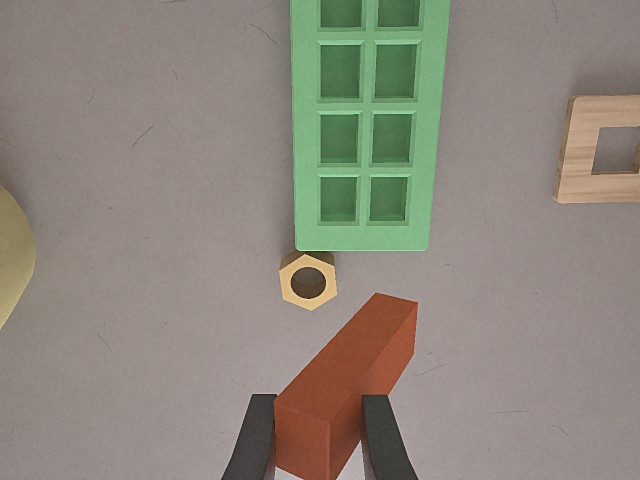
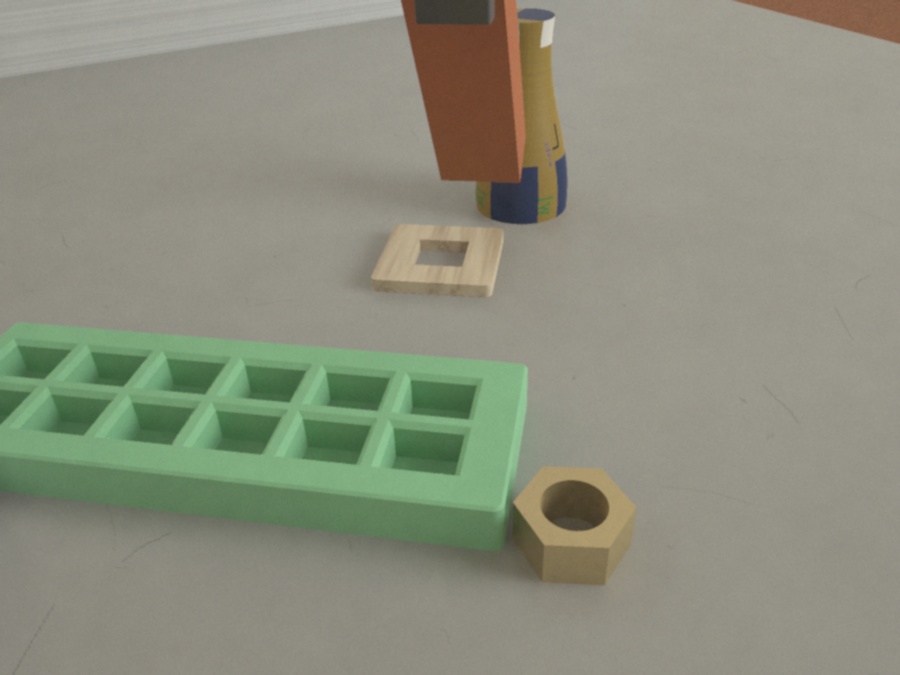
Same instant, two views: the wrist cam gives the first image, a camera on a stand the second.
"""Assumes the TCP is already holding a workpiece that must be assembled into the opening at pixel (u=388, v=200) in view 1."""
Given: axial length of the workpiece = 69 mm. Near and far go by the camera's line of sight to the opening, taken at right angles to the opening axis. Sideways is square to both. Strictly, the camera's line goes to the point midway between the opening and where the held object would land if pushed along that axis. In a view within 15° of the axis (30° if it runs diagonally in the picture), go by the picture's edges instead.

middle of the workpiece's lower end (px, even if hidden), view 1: (395, 322)
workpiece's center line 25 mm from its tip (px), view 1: (368, 357)
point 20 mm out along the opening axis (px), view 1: (394, 212)
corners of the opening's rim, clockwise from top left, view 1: (371, 177), (408, 177), (405, 222), (369, 222)
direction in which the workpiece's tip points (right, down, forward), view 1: [0.49, -0.31, 0.81]
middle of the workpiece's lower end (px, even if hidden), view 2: (483, 159)
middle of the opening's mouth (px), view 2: (438, 394)
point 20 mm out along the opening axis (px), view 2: (435, 349)
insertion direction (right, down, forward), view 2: [0.03, 0.82, 0.57]
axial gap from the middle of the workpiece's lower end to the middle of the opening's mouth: 93 mm
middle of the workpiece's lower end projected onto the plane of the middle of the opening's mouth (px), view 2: (486, 416)
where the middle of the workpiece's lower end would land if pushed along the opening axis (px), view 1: (370, 232)
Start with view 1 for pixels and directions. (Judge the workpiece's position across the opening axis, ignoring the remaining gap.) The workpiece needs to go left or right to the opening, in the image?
Right
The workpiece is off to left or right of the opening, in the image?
Left
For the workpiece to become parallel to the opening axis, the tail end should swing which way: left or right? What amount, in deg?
26° right
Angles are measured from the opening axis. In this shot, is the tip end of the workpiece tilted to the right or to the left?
It's tilted to the right.
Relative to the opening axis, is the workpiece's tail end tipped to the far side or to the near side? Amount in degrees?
12° to the near side
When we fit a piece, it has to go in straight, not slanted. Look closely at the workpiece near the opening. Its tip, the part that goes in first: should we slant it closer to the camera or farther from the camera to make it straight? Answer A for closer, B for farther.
A
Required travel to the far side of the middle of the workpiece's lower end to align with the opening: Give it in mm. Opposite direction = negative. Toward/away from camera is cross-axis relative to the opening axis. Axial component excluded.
-14
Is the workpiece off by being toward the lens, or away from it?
Away from the lens, 14 mm.
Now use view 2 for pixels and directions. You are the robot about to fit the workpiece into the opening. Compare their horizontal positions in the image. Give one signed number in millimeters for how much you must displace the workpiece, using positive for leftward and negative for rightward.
+16 mm
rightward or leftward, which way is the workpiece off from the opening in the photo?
rightward
